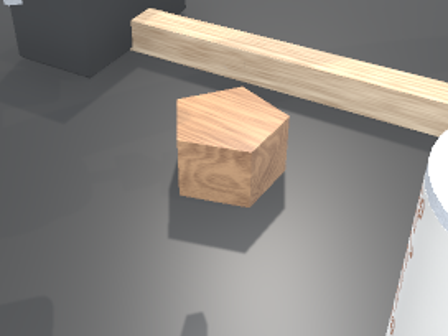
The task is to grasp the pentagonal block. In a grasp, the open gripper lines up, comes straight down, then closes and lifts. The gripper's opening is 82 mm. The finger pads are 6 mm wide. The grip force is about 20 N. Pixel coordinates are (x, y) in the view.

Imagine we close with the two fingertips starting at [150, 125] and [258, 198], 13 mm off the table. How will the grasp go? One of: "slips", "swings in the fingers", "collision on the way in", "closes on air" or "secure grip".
secure grip
